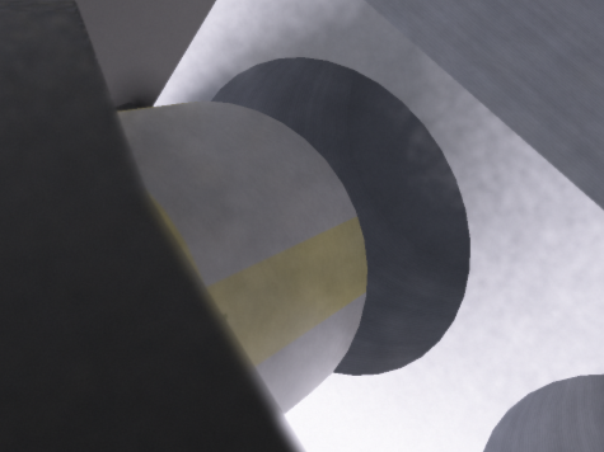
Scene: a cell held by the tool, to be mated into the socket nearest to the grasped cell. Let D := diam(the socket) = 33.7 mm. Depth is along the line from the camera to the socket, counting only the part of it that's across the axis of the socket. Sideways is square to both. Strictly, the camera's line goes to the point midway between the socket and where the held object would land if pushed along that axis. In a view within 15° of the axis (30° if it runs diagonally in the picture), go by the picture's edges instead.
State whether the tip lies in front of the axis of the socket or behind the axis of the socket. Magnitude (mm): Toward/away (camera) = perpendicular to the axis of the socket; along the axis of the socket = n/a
10 mm behind

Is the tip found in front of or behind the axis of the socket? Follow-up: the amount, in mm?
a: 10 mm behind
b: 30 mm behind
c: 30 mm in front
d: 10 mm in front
a

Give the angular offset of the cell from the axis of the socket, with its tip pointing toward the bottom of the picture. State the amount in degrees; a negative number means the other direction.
1

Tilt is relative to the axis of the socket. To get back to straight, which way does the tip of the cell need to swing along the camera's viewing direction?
Toward the camera

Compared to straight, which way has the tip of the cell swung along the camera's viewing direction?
Away from the camera
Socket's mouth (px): x=316, y=217
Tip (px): x=210, y=258
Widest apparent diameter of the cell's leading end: 323 px
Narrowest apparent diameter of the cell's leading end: 289 px
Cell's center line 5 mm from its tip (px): x=193, y=266
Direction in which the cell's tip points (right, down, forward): [0.48, 0.01, 0.88]
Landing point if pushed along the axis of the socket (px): x=248, y=239
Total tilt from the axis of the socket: 19°
